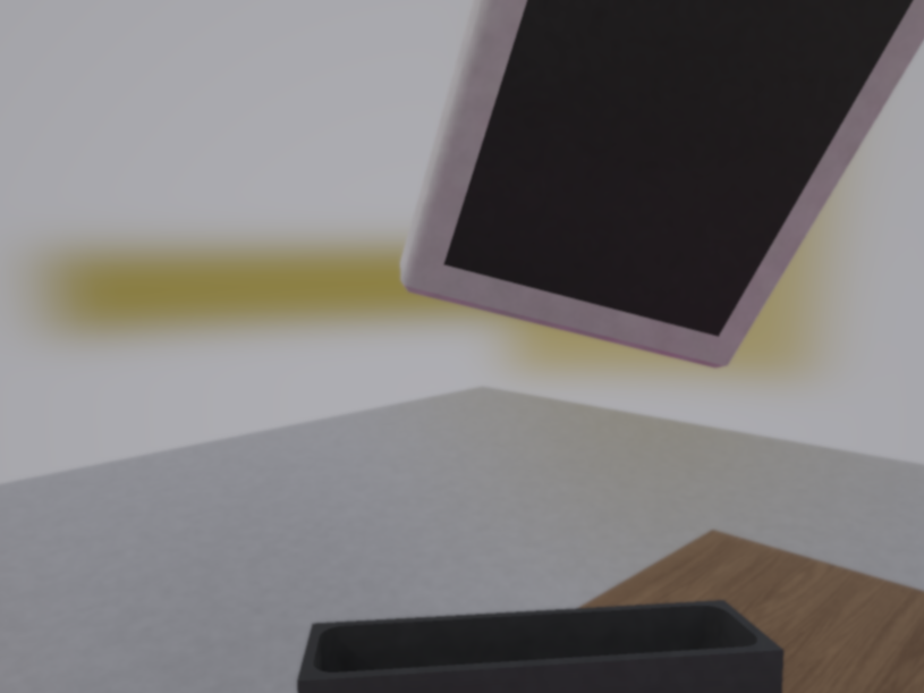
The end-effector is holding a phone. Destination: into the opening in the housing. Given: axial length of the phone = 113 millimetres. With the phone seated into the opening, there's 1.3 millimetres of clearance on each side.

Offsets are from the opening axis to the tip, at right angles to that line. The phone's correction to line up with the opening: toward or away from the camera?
Toward
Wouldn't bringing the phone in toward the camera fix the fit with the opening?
Yes
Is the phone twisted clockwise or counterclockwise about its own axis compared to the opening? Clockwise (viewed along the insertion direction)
counterclockwise
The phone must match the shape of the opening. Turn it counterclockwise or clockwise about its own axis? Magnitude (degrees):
clockwise, 3°
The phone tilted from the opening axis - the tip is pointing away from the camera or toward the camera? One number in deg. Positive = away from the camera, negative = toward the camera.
23
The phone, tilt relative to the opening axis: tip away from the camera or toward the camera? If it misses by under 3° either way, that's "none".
away
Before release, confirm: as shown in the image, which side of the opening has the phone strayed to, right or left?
Right
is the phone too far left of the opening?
no
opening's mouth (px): (534, 635)
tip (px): (565, 321)
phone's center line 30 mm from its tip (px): (667, 89)
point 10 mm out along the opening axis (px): (534, 551)
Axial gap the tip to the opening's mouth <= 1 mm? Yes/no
no
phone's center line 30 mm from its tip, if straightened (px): (565, 87)
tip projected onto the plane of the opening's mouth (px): (565, 574)
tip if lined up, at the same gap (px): (532, 322)
